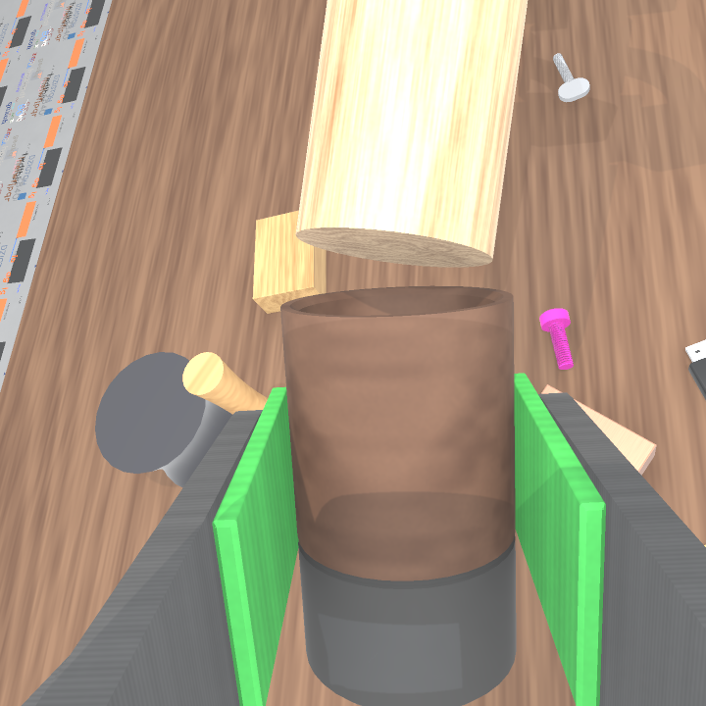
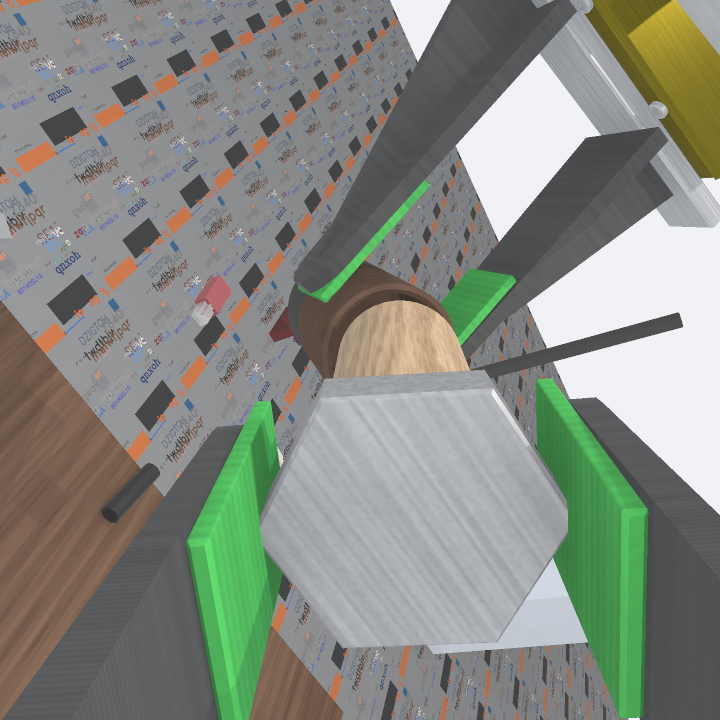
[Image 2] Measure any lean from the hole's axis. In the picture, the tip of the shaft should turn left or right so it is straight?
left
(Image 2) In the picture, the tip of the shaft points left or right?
right
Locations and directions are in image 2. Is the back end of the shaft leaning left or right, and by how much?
Left, 15.6°
